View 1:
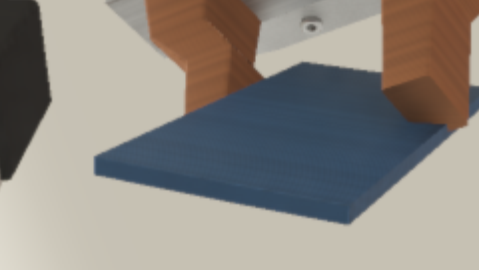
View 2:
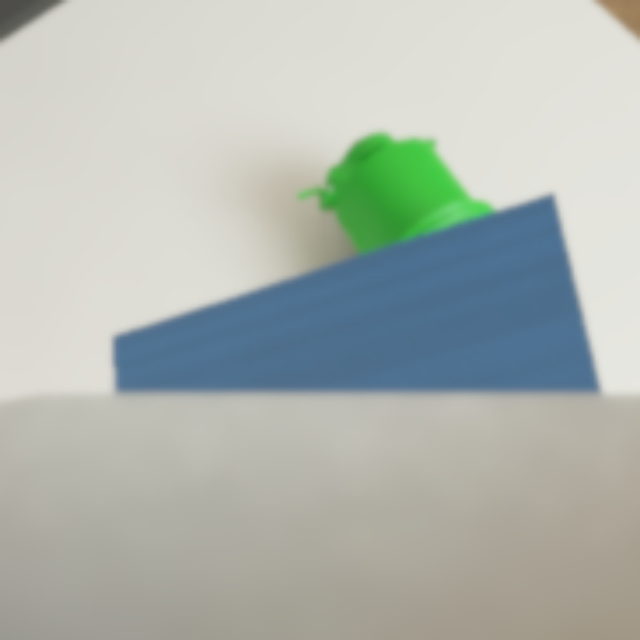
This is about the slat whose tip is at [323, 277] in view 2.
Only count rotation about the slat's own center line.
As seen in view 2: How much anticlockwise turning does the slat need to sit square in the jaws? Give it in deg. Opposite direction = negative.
-25

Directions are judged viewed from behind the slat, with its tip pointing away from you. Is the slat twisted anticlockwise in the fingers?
yes

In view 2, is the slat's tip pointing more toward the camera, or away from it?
away
